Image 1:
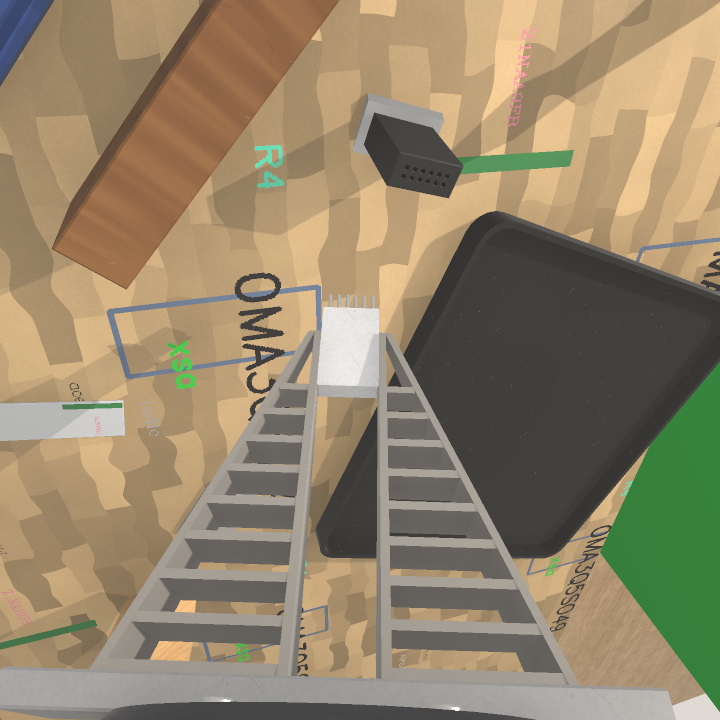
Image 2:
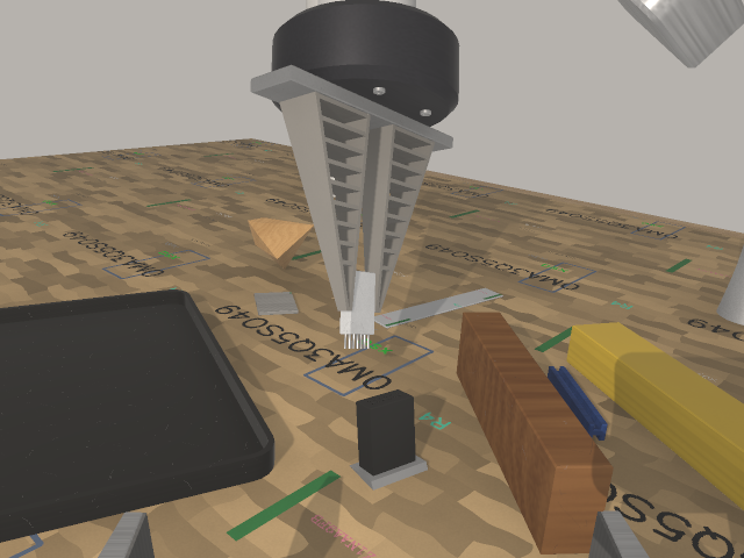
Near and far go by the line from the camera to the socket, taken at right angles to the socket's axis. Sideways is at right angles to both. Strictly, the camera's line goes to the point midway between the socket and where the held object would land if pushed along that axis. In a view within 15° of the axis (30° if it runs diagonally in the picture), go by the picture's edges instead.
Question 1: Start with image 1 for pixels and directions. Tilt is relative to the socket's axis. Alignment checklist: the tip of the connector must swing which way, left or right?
left
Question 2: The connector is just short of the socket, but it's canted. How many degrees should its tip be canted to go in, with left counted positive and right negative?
+16°
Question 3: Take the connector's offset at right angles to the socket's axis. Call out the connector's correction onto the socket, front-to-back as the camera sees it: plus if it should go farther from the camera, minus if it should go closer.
-20.4 mm
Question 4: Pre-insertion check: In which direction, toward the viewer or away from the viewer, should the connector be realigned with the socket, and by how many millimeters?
Toward the viewer, 20.4 mm
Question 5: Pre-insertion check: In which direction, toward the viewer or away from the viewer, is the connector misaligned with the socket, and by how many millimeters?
Away from the viewer, 20.4 mm
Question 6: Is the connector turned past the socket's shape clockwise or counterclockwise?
counterclockwise
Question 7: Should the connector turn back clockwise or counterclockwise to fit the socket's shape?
clockwise
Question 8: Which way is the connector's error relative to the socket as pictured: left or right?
Left
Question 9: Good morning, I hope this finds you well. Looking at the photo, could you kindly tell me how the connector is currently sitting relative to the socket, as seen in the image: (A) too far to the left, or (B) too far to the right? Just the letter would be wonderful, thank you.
A
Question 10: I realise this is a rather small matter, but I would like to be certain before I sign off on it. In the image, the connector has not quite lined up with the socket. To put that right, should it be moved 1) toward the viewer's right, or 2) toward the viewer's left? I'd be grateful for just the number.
1
